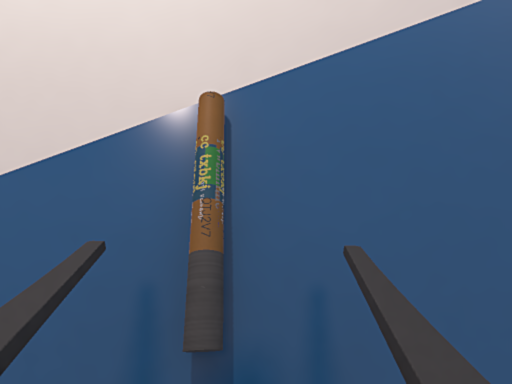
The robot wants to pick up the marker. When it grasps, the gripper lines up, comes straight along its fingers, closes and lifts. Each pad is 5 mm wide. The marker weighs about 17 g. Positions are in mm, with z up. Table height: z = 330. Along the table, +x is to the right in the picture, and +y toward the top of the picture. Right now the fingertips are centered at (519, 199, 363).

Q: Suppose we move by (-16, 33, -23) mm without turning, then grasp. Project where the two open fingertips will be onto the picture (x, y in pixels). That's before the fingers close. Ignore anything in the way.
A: (108, 198) and (291, 202)

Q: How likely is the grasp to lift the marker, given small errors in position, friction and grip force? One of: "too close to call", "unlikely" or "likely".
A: too close to call

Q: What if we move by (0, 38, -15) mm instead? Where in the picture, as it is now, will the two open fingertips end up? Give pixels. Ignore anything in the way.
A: (135, 181) and (324, 185)

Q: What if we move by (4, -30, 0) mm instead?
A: (95, 329) and (366, 333)

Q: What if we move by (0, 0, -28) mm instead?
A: (129, 266) and (326, 269)

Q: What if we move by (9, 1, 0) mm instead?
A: (130, 243) and (367, 248)

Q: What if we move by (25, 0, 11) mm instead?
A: (164, 234) and (420, 238)

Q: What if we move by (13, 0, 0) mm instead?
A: (138, 245) and (375, 249)

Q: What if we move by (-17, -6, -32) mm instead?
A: (93, 280) and (292, 284)

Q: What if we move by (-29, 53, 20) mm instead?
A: (47, 106) and (270, 112)
